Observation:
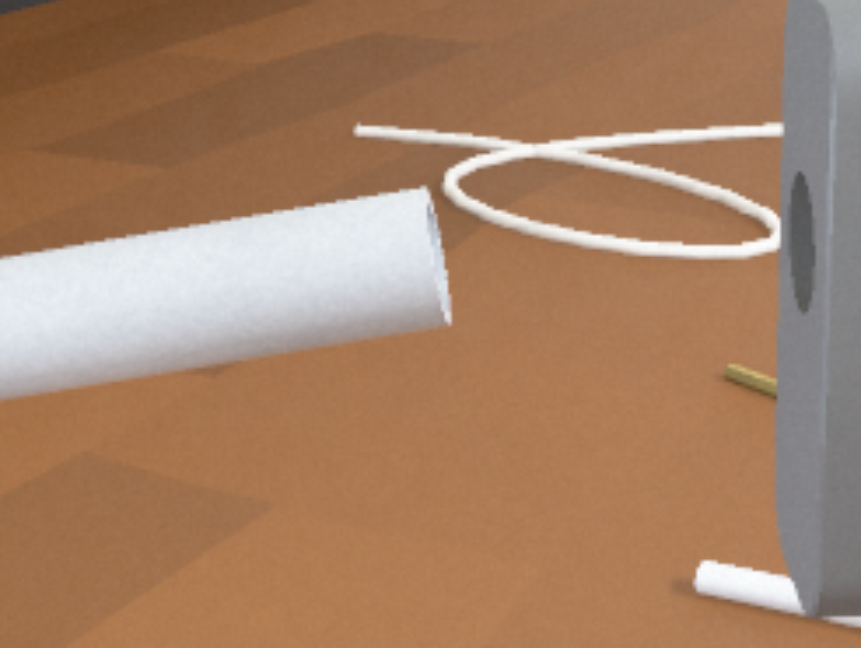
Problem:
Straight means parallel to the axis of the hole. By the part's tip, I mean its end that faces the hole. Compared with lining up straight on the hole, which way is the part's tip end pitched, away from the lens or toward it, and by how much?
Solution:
Toward the lens, 4°
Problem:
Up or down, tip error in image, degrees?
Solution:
Up 7°
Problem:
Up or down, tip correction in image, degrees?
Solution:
Down 7°
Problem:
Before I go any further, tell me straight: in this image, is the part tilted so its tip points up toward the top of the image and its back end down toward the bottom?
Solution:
Yes
